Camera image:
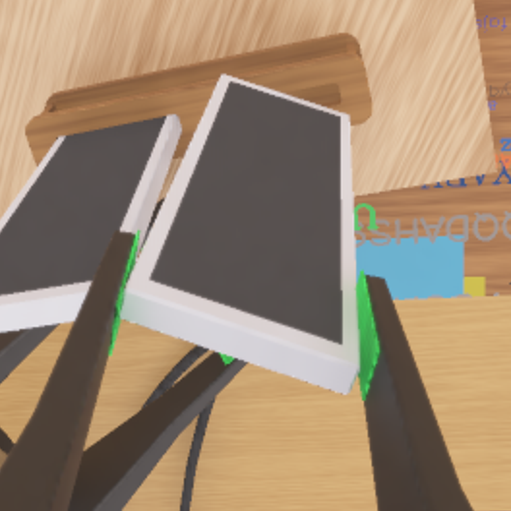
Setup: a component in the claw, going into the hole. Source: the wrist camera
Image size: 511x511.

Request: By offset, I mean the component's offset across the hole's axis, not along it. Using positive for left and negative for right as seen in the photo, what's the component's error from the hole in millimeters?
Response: -3.1 mm
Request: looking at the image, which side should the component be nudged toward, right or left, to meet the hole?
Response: left
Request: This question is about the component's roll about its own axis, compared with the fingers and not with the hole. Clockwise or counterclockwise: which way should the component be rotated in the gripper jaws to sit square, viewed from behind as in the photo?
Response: Counterclockwise
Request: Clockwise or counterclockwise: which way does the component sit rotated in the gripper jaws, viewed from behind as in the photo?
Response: Clockwise
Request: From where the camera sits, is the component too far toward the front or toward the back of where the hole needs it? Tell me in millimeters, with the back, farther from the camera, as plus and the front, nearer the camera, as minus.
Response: -3.1 mm
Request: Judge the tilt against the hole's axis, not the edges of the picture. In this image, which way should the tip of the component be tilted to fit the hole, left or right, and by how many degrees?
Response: Left, 3 degrees
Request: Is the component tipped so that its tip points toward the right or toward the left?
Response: Its tip points toward the right.
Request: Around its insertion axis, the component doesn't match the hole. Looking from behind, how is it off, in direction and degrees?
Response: Clockwise by 30°
